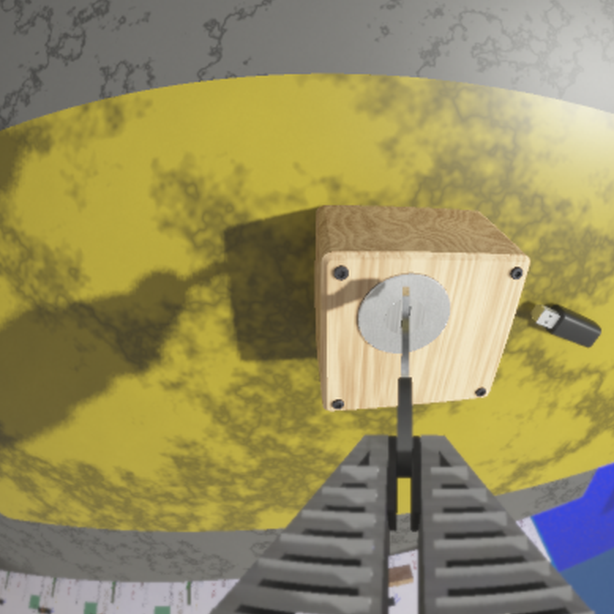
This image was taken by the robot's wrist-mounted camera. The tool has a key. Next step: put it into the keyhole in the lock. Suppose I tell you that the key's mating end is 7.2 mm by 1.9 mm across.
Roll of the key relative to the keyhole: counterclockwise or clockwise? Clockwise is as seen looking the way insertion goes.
counterclockwise
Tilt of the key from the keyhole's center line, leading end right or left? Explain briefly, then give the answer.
Leading end at (405, 289)
50 mm back along its center line: (404, 461)
If it were straight, that would be at (468, 427)
The difference has a component of 74.2 px left
At about 5.18 px/mm, that's 74.2 / 5.18 = 14.3 mm
Its back end leans asin(14.3 / 50) = 17° that way, so its leading end points right
So: right
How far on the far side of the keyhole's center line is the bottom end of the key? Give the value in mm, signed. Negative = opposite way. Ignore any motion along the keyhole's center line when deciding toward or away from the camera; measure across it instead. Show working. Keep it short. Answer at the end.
Leading end at (405, 289), keyhole at (405, 317)
Gap along the axis ≈ 6.2 mm
Pushed straight in, it lands at (400, 278)
Its miss has a component of 37.1 px toward the camera
Scale that way ≈ 2.75 px/mm
Offset = 37.1 / 2.75 = 13.5 mm
So: -13.5
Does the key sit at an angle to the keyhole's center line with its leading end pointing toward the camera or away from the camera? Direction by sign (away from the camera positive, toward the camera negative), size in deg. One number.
-7
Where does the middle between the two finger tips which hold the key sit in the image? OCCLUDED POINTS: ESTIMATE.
(404, 452)
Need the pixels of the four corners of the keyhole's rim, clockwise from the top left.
(403, 306), (411, 306), (408, 327), (400, 327)
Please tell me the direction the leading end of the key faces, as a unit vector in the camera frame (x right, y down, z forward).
[0.01, -0.76, 0.66]
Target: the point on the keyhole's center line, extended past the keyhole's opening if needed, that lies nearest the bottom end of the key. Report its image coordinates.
(410, 328)
